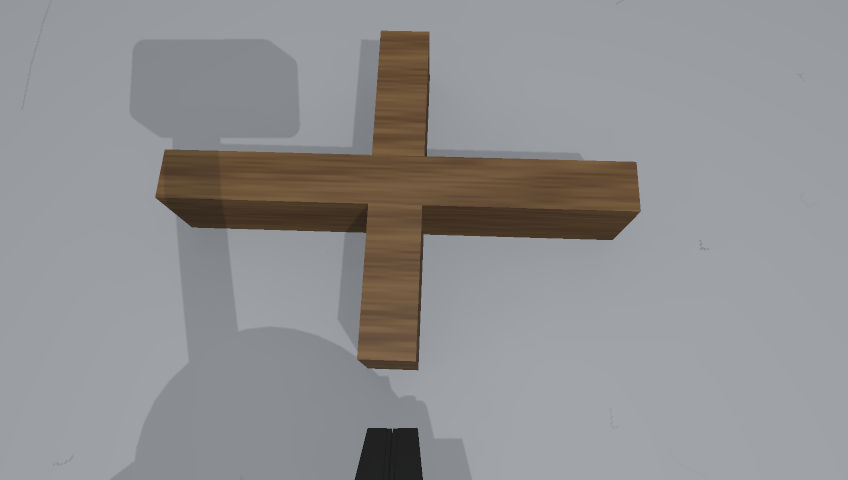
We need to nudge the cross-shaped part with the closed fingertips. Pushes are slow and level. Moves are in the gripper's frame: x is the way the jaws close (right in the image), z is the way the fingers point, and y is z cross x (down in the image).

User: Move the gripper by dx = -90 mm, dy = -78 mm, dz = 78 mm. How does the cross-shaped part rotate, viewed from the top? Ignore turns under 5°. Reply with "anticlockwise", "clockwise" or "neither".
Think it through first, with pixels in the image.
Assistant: The push goes from (393, 444) to (108, 71).
In the image, it goes mostly up.
The center of mass is at (399, 196). Projected to the push's height, it's at (397, 185).
The push's line passes left of the center of mass.
Pushing up, left of the center of mass, turns it clockwise.
Answer: clockwise

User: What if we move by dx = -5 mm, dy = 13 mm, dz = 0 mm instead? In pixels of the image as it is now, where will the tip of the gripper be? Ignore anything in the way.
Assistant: (375, 479)
